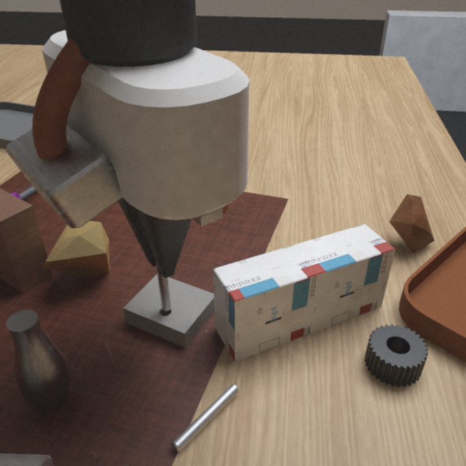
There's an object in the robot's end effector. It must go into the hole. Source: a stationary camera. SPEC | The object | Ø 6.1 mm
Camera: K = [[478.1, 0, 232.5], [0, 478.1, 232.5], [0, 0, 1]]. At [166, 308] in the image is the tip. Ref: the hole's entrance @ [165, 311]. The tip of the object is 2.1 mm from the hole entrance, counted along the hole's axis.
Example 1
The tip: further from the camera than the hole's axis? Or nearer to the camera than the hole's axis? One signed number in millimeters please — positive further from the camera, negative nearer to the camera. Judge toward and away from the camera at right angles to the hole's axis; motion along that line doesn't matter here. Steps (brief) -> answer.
Tip at [166, 308], hole at [165, 311]
Gap along the axis ≈ 2.1 mm
Pushed straight in, it lands at [166, 310]
Its miss has a component of 0.4 px further from the camera
Scale that way ≈ 1.08 px/mm
Offset = 0.4 / 1.08 = 0.4 mm
Answer: 0.4
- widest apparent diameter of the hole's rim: 12 px
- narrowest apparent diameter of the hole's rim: 8 px
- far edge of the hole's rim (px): [164, 307]
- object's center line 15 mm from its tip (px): [164, 291]
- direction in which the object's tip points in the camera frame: [0.01, 0.81, 0.58]
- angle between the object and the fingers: 0°
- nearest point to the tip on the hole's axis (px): [165, 309]
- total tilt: 0°
